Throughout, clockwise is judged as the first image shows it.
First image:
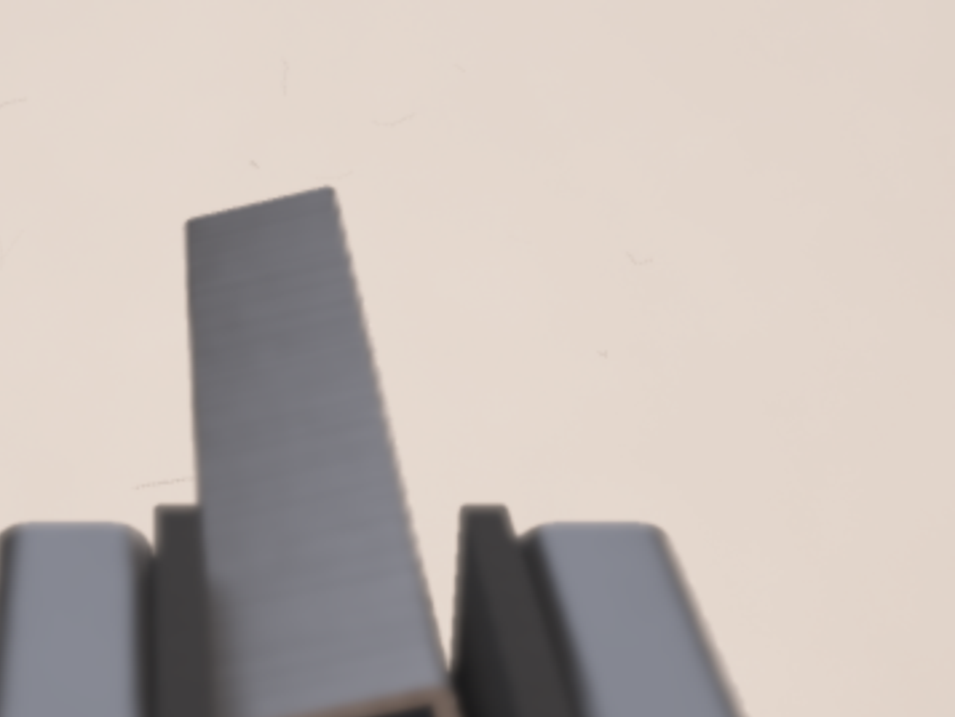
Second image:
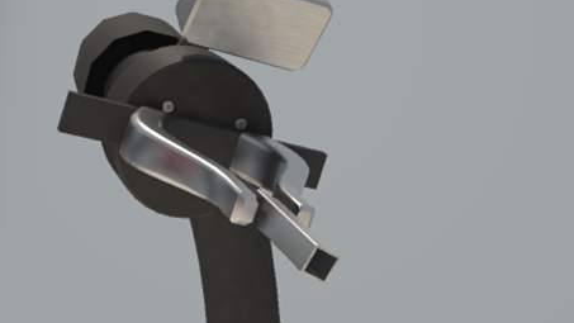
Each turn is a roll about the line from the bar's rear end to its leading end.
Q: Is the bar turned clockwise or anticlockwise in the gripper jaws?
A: Anticlockwise
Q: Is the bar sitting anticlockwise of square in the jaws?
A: Yes
